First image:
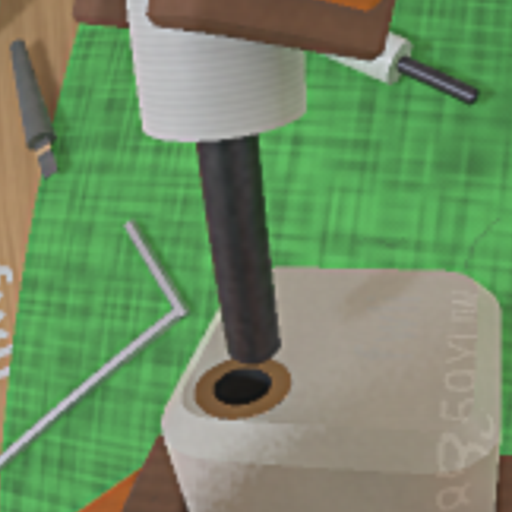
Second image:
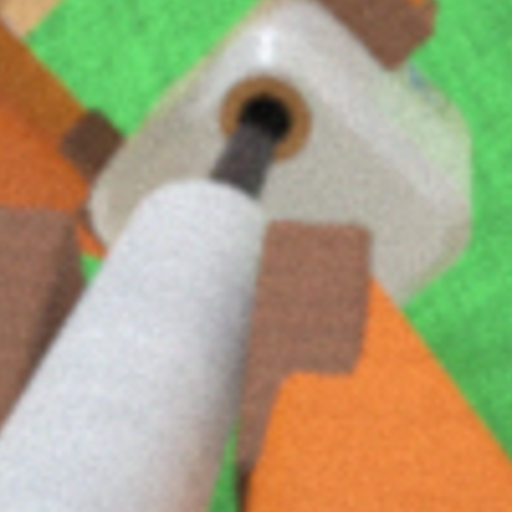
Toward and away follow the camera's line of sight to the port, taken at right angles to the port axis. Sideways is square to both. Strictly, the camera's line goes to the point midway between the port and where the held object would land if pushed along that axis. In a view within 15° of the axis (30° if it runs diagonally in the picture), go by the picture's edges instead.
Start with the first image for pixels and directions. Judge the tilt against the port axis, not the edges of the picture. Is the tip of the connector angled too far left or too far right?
Too far left
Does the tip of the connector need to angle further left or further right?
Further right
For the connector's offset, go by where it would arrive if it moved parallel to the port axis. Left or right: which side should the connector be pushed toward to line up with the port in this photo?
left
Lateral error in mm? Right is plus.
1.4 mm
